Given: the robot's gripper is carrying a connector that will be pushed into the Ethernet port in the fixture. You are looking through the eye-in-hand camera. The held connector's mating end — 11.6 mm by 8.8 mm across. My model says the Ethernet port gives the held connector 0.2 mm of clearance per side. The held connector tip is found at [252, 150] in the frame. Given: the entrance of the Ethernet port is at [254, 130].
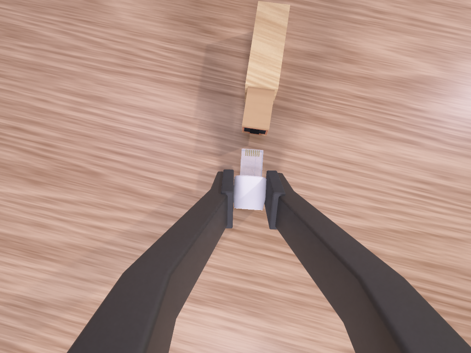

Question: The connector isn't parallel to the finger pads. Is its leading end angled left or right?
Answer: right
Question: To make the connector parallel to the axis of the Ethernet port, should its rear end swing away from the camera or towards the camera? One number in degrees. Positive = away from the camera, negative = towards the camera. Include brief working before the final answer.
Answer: If it were straight, the connector would be seen about 78° from end-on
It's seen about 76° from end-on
Its rear end leans 78 - 76 = 2° towards the camera, so its leading end points away from the camera
Answer: +2
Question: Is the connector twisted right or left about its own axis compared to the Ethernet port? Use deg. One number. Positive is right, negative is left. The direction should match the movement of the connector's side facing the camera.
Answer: +2
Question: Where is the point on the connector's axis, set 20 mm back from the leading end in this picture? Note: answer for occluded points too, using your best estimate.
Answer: [249, 186]
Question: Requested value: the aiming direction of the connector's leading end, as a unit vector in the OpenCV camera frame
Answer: [0.07, -0.99, 0.13]
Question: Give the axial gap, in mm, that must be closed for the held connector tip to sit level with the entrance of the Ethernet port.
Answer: 11.4 mm
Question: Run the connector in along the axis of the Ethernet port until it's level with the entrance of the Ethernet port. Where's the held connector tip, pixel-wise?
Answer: [255, 130]
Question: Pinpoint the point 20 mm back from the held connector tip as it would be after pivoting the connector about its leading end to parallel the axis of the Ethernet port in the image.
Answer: [246, 186]
